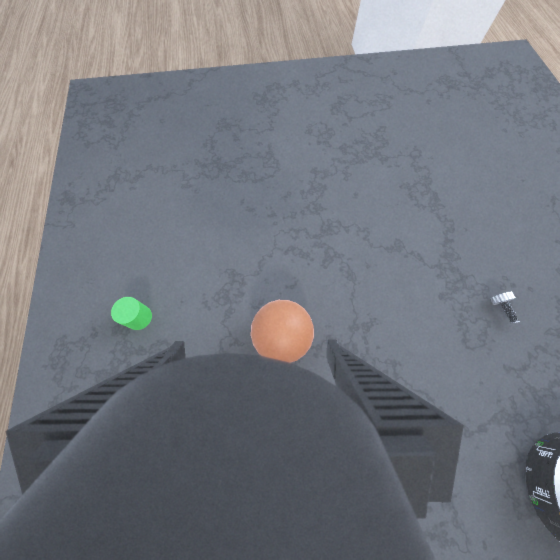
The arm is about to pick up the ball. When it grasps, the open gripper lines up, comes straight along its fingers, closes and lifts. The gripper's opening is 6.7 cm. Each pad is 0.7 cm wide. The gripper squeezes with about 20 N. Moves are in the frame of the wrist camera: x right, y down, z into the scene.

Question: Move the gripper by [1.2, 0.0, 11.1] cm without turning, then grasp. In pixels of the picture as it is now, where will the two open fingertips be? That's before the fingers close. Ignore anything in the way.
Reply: [241, 318] and [319, 317]

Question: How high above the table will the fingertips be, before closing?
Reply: 3.7 cm

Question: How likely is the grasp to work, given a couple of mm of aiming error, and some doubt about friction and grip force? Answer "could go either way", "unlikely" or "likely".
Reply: likely

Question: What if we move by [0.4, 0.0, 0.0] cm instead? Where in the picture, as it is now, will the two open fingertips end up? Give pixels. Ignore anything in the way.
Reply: [193, 350] and [334, 348]

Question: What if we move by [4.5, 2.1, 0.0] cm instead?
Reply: [280, 393] and [420, 391]
